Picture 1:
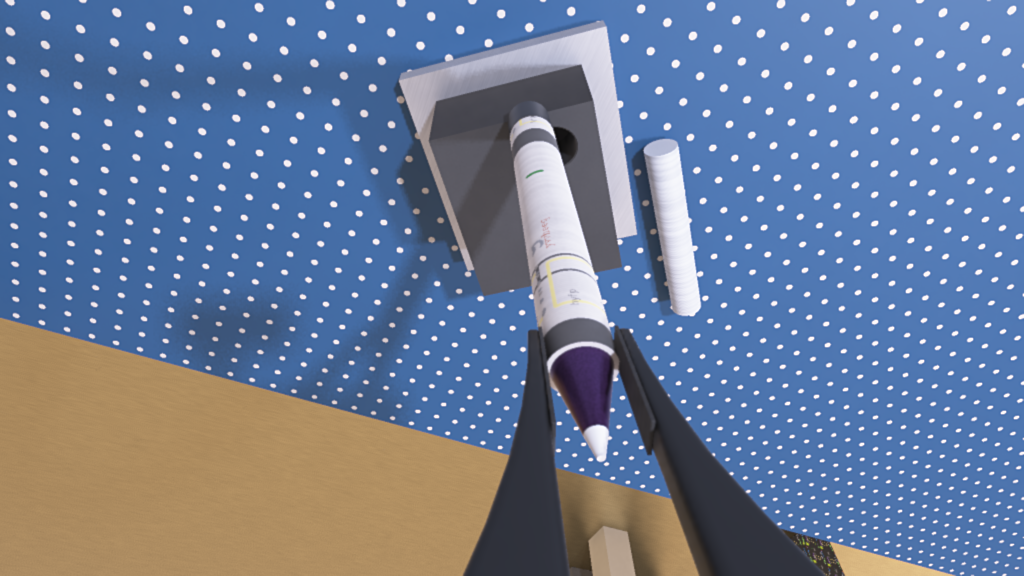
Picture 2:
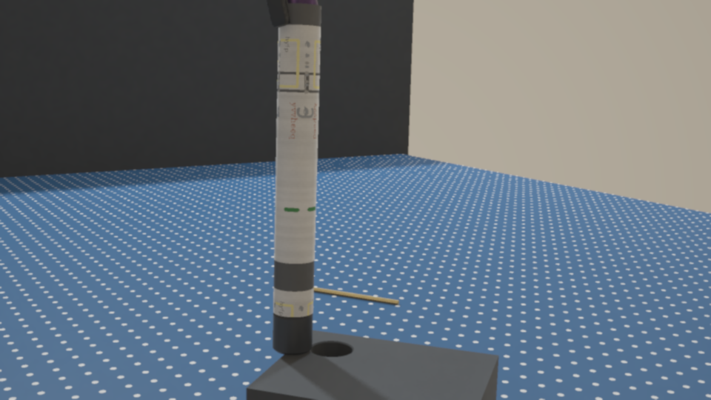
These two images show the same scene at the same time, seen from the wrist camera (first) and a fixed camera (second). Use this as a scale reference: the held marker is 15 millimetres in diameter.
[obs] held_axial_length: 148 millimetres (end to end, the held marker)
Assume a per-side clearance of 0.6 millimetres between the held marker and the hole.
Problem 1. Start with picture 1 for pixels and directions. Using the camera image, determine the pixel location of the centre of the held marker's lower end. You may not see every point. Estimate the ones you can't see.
(528, 120)
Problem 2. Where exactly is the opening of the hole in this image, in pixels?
(555, 148)
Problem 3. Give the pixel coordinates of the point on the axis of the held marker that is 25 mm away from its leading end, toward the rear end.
(534, 150)
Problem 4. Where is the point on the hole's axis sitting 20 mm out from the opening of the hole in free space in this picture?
(559, 173)
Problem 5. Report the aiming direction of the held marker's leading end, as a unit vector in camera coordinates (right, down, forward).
[-0.06, -0.60, 0.79]
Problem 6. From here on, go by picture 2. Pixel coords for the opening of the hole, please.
(331, 348)
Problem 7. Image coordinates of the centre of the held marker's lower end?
(292, 349)
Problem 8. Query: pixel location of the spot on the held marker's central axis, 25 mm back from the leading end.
(293, 284)
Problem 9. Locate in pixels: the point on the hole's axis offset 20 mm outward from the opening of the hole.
(332, 298)
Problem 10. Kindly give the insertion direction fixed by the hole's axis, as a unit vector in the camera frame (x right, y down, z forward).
[-0.02, 0.98, 0.18]
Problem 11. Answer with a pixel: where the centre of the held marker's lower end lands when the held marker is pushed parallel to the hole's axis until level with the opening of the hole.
(292, 350)
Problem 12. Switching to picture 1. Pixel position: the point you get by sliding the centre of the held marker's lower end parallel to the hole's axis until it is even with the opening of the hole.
(528, 119)
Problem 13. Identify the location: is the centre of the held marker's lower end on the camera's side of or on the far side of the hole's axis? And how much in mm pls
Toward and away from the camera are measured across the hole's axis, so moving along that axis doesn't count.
12.6 mm to the camera's side
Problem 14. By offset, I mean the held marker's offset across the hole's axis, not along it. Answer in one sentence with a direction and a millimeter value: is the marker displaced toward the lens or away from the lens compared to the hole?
It is displaced 12.6 mm toward the lens.
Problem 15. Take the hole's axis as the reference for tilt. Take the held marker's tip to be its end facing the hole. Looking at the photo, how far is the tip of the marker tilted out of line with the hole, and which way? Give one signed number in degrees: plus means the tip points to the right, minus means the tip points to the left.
-2°
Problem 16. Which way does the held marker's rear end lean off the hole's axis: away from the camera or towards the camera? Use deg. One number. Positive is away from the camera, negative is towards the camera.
0
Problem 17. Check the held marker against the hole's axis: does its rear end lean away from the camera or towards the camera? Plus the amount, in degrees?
0 deg
